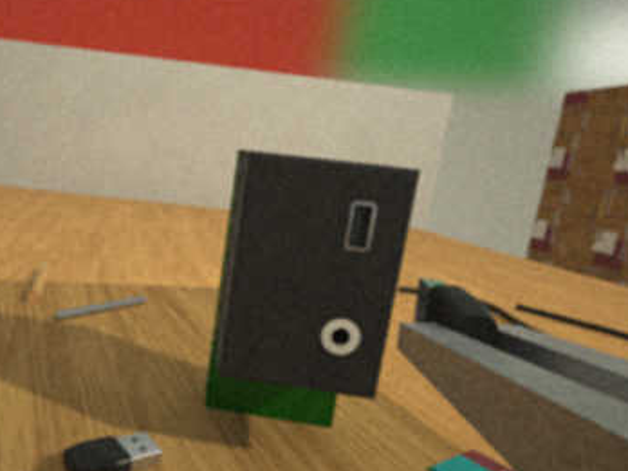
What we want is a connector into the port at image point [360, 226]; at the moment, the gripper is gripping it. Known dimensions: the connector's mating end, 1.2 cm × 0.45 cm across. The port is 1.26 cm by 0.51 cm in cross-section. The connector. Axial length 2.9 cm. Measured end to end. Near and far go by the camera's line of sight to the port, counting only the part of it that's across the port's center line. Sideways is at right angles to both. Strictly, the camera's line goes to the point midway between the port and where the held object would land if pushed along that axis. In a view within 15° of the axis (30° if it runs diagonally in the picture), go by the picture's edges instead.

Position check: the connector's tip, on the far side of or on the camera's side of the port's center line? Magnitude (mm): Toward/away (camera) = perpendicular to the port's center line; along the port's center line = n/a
far side, 9 mm

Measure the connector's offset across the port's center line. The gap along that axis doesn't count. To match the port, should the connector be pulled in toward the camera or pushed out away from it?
Pulled in

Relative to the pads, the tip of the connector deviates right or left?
right

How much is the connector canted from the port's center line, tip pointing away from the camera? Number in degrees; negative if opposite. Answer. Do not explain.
8

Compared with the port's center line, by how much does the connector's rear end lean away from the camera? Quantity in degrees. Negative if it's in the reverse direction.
-8
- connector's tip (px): [426, 305]
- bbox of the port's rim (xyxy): [348, 204, 373, 248]
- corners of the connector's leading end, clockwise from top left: [418, 277], [441, 279], [434, 332], [412, 330]
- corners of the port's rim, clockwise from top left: [355, 204], [373, 206], [365, 248], [348, 246]
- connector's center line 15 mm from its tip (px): [447, 326]
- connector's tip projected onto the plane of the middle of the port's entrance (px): [368, 265]
